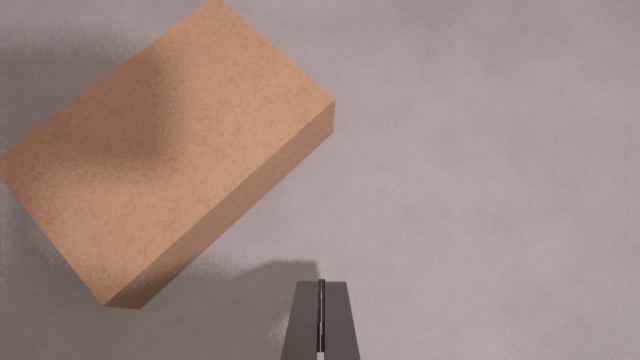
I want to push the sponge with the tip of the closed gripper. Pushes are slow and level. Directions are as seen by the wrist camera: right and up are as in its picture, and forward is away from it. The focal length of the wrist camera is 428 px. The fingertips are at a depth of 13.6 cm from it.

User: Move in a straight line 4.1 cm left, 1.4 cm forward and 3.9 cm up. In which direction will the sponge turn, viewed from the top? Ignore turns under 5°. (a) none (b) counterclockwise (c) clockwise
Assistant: a

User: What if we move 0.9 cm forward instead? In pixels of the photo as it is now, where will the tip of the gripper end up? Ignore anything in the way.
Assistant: [321, 285]
